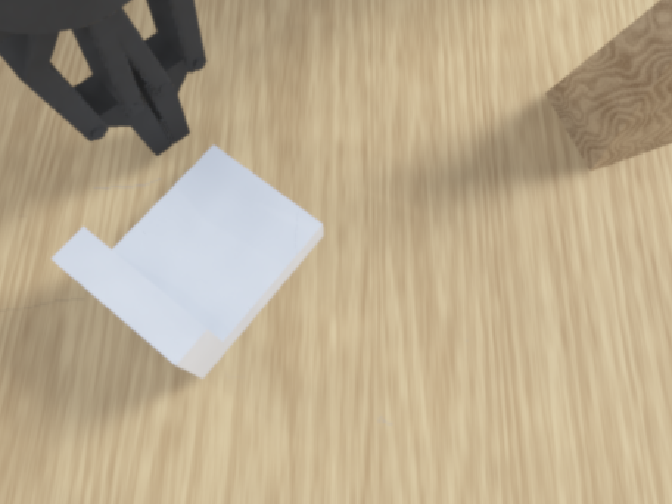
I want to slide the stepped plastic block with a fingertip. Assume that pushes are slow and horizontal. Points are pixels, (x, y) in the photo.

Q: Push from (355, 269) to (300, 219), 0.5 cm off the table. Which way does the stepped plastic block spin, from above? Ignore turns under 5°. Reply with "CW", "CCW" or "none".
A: CCW
